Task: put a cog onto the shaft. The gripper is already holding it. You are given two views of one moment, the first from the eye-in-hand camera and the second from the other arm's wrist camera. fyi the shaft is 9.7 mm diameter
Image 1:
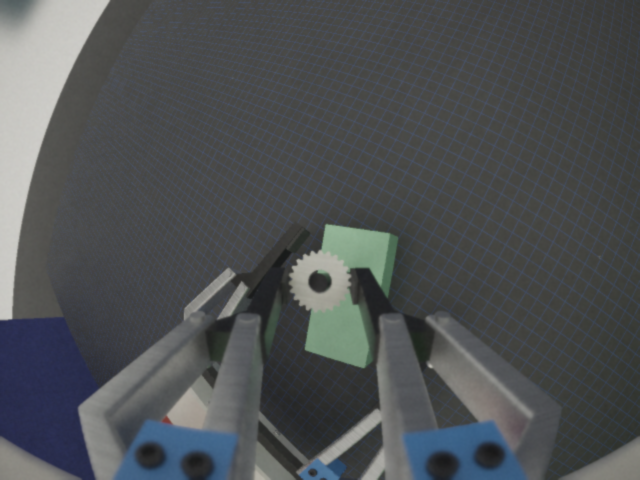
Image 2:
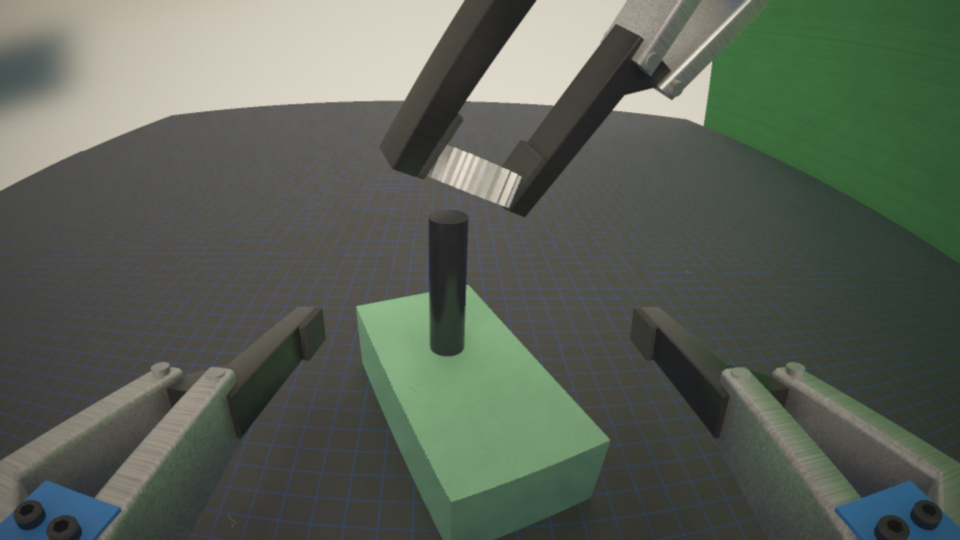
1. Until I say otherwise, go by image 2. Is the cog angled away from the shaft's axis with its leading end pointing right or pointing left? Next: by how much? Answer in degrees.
21° left

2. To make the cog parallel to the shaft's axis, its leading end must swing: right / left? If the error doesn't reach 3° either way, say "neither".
right

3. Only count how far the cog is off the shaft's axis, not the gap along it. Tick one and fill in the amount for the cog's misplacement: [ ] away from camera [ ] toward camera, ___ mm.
Away from camera, 3.5 mm

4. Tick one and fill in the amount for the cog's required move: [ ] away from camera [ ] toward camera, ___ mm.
Toward camera, 3.5 mm

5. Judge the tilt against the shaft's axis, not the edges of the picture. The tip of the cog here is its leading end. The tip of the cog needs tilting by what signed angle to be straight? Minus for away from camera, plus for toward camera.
-15°

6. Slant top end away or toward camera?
toward
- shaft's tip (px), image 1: (318, 283)
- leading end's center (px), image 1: (320, 281)
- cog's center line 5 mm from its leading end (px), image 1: (320, 281)
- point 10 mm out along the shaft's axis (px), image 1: (307, 284)
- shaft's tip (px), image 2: (448, 216)
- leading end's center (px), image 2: (459, 187)
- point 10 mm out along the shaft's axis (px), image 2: (449, 176)
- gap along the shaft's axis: 6.3 mm
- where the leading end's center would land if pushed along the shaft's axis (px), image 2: (459, 211)
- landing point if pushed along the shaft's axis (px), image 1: (326, 280)

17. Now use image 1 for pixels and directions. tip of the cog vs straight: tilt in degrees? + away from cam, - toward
+25°
